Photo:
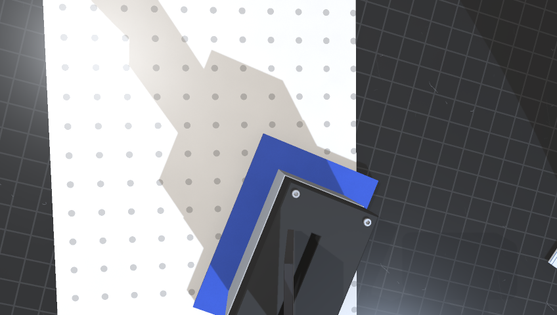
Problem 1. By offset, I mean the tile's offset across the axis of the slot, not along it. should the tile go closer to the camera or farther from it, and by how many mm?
farther from the camera, 4.9 mm
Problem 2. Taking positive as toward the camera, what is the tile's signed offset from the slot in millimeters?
+4.9 mm
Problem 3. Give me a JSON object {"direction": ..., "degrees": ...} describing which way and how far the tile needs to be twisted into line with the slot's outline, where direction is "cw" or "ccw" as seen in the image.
{"direction": "cw", "degrees": 21.9}
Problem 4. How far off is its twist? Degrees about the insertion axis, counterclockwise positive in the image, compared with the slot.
+21.9
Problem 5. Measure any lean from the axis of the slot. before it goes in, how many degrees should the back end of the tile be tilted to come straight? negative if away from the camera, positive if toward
-4.3°
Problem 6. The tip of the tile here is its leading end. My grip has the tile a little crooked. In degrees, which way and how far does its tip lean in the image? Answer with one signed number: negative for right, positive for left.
-6.3°
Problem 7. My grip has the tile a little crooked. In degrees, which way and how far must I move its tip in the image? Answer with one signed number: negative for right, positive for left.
6.3°
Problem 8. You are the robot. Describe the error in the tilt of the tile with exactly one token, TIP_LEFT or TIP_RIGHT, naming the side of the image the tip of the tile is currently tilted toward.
TIP_RIGHT
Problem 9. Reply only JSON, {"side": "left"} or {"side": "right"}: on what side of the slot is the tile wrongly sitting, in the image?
{"side": "left"}
